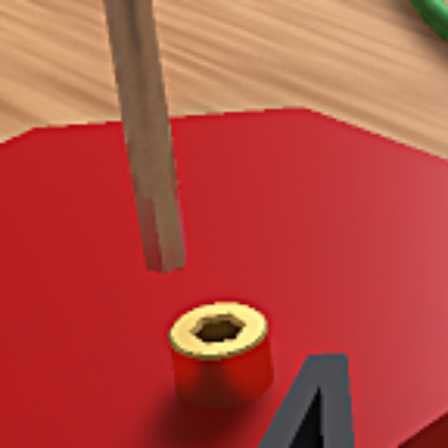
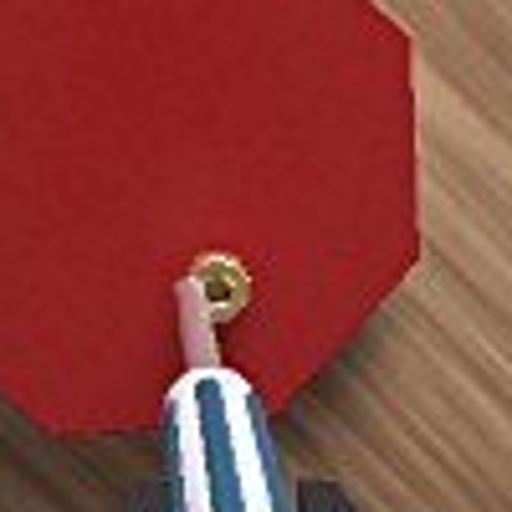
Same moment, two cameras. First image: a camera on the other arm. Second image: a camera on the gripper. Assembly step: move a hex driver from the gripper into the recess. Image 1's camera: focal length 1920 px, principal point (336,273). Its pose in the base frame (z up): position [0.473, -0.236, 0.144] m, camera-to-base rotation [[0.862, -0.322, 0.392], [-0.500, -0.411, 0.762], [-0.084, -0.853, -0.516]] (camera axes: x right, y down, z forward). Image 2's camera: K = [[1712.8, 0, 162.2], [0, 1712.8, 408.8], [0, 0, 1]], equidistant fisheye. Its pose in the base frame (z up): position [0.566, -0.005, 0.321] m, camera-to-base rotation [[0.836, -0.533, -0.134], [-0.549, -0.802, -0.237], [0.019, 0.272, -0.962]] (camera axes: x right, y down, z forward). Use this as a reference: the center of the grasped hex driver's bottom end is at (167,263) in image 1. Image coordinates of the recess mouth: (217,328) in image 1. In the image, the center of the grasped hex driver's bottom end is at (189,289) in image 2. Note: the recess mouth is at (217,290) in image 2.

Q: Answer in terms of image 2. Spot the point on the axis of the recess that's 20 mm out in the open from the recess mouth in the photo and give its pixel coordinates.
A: (223,315)
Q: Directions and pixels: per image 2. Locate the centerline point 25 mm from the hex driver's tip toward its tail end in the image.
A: (195,322)
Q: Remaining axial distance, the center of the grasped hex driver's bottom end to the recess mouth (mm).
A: 7.7 mm
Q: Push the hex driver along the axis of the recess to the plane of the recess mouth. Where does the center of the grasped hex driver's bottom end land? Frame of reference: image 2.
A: (188,280)
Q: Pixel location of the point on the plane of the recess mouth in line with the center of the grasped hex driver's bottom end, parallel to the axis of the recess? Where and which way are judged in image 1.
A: (175,321)
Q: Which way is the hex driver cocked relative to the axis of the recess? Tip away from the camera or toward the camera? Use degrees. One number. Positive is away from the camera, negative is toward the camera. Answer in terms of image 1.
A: 0
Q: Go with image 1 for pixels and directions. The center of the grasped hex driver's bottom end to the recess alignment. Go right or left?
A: Right
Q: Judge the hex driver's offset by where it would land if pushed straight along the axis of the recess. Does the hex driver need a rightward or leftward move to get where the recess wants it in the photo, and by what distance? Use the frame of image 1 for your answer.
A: Rightward, 4.6 mm
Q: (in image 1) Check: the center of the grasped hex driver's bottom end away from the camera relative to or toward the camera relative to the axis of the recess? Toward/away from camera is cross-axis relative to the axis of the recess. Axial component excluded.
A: Away
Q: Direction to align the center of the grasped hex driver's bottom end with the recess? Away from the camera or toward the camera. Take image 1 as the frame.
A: Toward
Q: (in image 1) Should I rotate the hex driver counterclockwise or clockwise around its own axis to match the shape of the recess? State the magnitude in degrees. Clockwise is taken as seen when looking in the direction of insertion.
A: Hard to tell from this view: probably between 32° clockwise and 1° clockwise. I'd look again from closer, or from another side.
